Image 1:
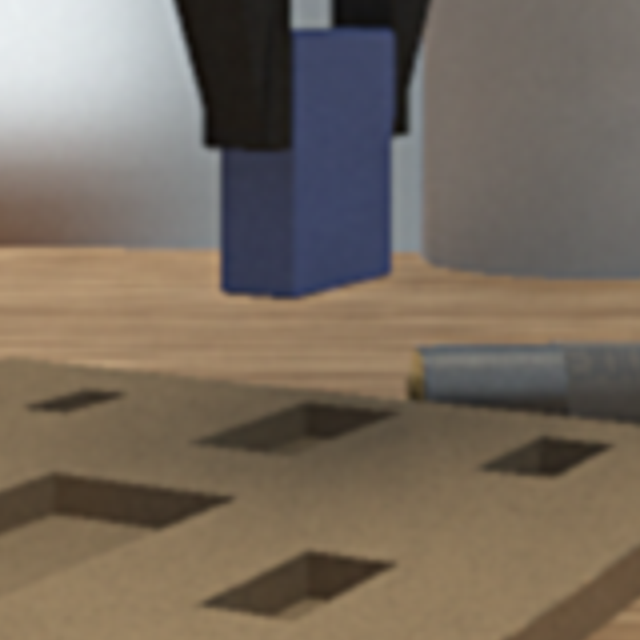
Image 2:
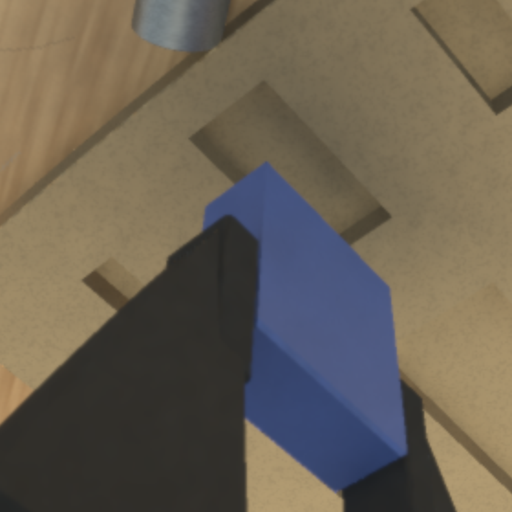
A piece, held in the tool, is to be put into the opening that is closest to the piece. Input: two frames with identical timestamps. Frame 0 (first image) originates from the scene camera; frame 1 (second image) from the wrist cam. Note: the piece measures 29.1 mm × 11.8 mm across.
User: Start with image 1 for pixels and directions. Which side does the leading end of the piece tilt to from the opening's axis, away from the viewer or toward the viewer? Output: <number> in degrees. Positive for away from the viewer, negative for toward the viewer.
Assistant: 0

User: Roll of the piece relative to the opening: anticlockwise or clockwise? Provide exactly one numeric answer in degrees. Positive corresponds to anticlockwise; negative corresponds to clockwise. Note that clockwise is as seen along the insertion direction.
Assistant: 0

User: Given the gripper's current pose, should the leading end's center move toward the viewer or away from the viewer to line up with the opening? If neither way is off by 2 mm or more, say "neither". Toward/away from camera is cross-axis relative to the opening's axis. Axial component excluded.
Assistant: neither
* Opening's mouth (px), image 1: [298, 427]
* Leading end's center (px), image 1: [308, 285]
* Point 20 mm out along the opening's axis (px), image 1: [299, 291]
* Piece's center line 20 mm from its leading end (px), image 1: [309, 146]
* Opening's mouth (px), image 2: [292, 178]
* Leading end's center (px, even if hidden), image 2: [300, 245]
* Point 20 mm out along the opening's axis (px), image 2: [291, 246]
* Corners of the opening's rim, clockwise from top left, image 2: [187, 138], [264, 79], [392, 217], [318, 267]
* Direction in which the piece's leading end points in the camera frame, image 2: [0.00, -0.61, 0.79]
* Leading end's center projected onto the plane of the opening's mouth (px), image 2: [300, 173]
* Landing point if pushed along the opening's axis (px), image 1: [308, 428]

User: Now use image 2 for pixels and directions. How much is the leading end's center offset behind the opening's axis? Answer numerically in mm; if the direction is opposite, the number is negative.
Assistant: -0.9
